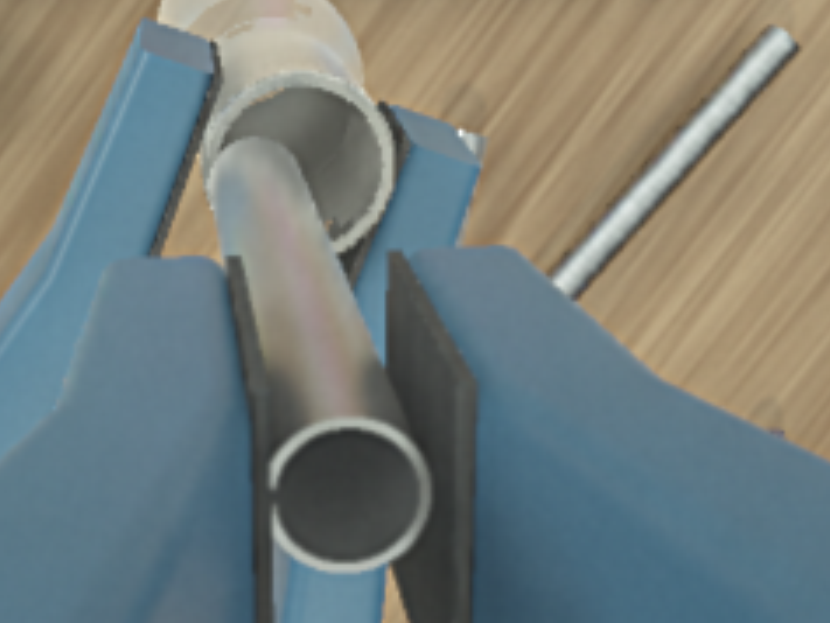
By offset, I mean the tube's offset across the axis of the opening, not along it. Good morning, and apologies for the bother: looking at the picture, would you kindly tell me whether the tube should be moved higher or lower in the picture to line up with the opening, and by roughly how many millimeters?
Higher, by 1 mm

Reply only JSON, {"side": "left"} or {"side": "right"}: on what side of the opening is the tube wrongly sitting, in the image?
{"side": "left"}

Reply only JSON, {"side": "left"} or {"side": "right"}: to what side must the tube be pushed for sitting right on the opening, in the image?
{"side": "right"}
